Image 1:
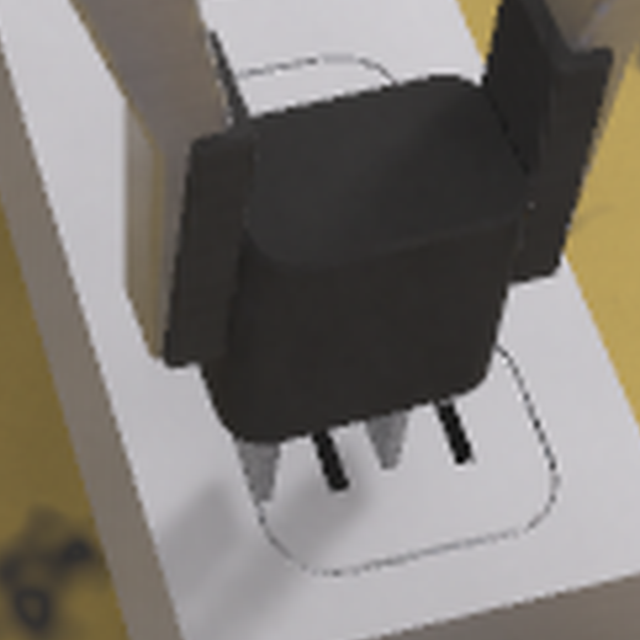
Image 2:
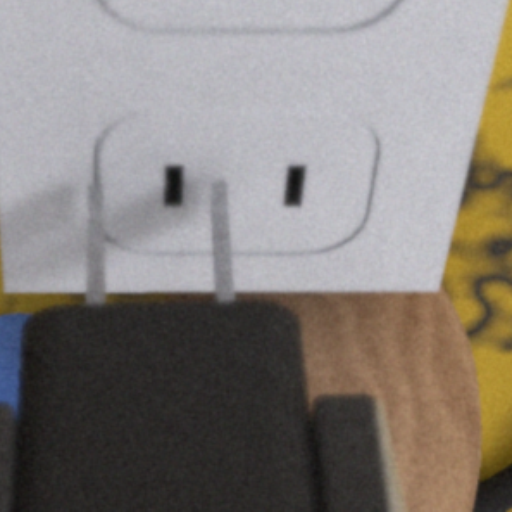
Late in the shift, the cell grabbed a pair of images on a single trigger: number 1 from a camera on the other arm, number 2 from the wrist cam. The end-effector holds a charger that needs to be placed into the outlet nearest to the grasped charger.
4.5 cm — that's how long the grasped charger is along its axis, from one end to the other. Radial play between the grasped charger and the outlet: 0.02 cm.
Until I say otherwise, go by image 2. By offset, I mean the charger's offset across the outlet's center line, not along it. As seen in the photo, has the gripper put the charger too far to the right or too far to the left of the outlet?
It has put it too far to the left.
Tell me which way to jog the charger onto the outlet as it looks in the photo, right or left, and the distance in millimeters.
Right, 8.1 millimeters
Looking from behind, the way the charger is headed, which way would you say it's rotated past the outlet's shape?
Counterclockwise.
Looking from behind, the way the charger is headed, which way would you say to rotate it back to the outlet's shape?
Clockwise.
